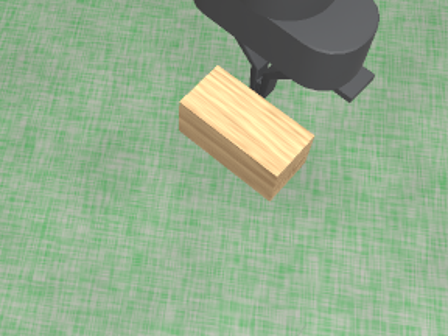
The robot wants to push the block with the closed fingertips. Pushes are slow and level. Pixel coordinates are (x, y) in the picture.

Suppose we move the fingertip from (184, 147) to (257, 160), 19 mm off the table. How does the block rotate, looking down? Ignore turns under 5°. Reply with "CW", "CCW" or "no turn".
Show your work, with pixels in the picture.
In the picture, it goes mostly right.
The center of mass is at (243, 132).
The push's line passes below the center of mass.
Pushing right, below the center of mass, turns it counterclockwise.
Answer: CCW
